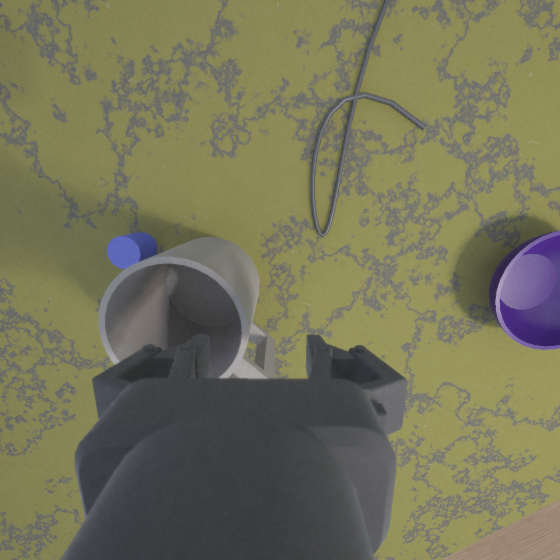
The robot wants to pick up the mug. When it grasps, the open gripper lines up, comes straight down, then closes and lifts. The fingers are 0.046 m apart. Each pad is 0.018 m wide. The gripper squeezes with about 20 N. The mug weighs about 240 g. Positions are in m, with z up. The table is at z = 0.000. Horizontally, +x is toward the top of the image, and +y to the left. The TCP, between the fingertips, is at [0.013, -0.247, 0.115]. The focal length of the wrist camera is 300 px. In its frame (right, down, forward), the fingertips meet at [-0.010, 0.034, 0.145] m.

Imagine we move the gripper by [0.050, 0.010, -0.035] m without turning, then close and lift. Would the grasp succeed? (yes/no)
no
